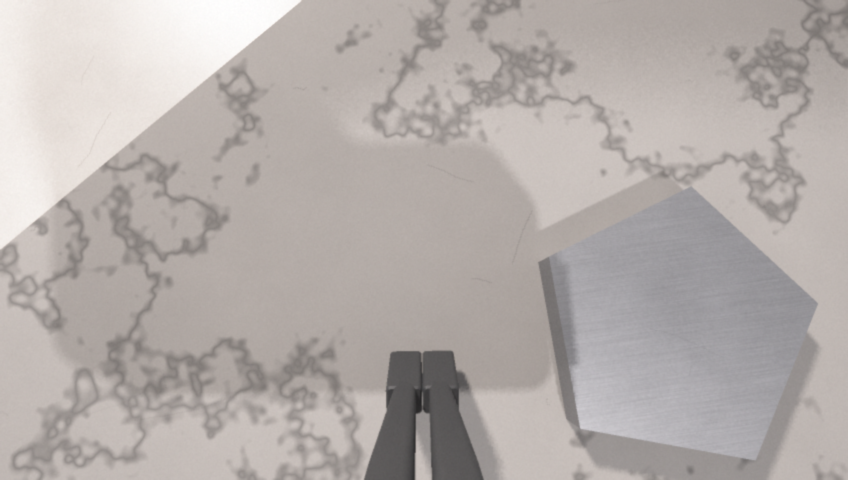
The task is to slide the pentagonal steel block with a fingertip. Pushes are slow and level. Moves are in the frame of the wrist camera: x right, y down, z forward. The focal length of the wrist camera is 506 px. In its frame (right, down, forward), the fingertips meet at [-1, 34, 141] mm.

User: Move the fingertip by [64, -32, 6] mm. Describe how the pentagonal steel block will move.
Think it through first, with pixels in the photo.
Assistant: The push goes from [422, 362] to [643, 248].
In the photo, it goes mostly right.
The center of mass is at [667, 323].
The push's line passes above the center of mass.
Pushing right, above the center of mass, turns it clockwise.
Answer: It slides, and turns clockwise by about 35° (seen from above).

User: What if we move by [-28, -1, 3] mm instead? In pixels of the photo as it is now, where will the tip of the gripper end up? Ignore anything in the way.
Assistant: [323, 355]
